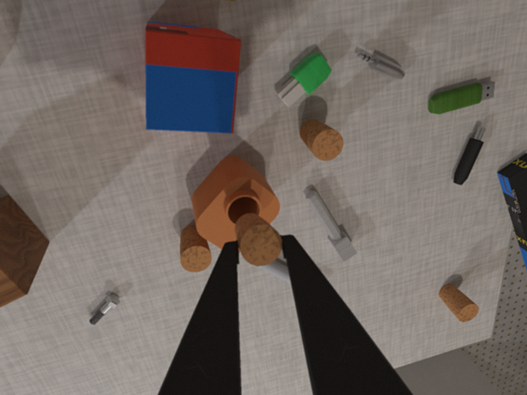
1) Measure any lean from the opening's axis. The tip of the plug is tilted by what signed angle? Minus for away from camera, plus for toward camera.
-14°
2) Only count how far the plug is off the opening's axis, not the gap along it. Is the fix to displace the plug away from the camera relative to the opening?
Yes
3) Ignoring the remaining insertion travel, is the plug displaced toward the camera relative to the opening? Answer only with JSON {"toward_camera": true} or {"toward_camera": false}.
{"toward_camera": true}
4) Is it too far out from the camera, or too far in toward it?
Too far in toward the camera, 2.1 mm.
